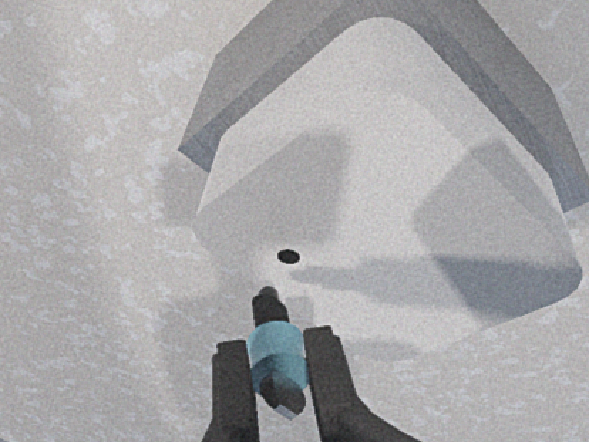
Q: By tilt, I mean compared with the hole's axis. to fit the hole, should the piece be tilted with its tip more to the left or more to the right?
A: right
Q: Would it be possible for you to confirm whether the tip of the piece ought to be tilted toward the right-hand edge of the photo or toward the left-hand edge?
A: It ought to be tilted toward the right-hand edge.
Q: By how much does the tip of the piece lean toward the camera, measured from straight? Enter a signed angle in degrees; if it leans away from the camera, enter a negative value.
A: -17°
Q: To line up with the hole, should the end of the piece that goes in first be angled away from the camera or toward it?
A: toward
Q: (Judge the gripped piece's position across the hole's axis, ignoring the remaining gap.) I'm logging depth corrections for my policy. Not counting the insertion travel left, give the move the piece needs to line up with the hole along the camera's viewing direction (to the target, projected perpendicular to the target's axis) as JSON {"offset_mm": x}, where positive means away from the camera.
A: {"offset_mm": -6}
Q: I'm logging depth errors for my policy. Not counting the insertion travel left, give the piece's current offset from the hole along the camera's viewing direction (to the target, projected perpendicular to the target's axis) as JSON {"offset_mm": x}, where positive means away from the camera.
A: {"offset_mm": 6}
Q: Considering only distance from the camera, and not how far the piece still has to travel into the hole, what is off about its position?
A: It is too far from the camera
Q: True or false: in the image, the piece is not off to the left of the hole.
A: False
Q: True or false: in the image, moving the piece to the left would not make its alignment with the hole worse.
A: False
